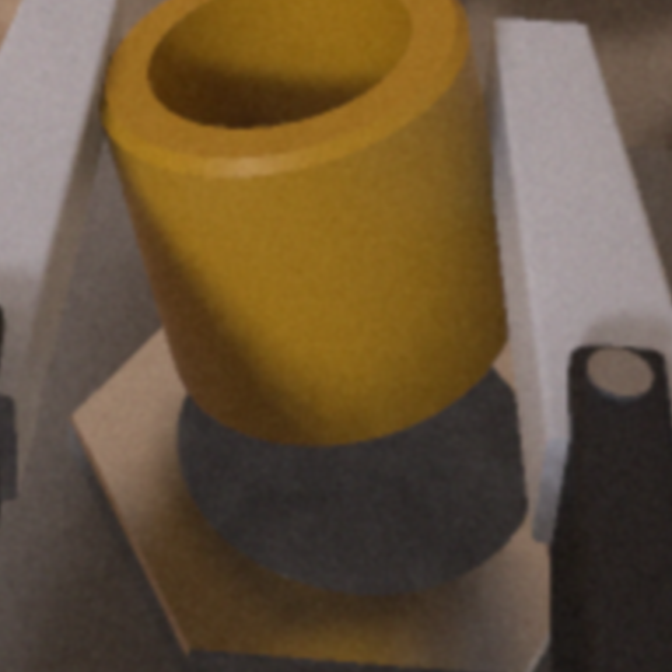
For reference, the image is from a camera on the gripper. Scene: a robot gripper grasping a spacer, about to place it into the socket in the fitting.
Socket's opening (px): (357, 437)
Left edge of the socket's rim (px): (178, 415)
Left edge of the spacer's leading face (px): (173, 321)
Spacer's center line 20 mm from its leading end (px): (303, 147)
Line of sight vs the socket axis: 44 deg
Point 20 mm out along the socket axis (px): (371, 282)
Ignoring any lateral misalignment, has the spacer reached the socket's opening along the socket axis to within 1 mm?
No
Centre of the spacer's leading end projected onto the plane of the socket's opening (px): (335, 395)
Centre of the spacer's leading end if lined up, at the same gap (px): (365, 347)
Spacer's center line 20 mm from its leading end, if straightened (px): (355, 146)
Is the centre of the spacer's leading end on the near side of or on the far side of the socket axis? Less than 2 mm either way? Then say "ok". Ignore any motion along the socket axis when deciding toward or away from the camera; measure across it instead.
Far side
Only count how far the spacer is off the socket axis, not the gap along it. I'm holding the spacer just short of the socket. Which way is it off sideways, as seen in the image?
Left.
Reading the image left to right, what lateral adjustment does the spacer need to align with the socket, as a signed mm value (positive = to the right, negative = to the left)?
+2.6 mm
